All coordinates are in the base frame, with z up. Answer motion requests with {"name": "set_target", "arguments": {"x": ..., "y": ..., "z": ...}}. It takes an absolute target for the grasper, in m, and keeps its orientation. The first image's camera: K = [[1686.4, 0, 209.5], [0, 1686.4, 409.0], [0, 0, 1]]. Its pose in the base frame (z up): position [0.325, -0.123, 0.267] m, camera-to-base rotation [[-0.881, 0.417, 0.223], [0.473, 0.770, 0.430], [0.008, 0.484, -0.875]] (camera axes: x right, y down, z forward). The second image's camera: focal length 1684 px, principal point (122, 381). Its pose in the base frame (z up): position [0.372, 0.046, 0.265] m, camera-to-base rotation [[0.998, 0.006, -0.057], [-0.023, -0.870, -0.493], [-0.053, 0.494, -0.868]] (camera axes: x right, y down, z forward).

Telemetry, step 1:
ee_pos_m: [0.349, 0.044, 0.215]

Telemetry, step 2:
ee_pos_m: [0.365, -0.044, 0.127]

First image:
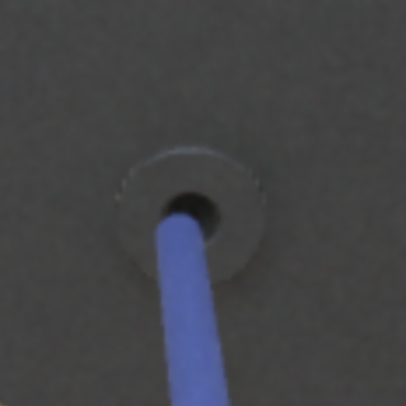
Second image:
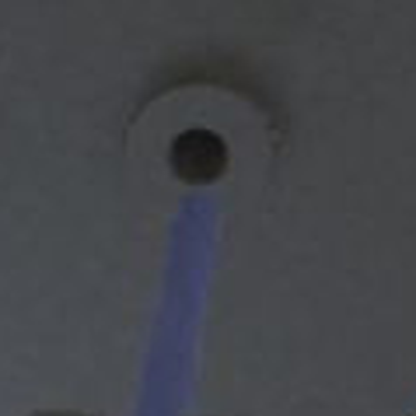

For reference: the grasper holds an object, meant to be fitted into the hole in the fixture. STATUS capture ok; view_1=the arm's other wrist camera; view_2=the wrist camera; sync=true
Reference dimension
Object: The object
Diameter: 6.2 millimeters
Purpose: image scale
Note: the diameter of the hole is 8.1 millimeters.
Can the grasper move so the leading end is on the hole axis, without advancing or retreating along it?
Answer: {"name": "set_target", "arguments": {"x": 0.365, "y": -0.041, "z": 0.127}}
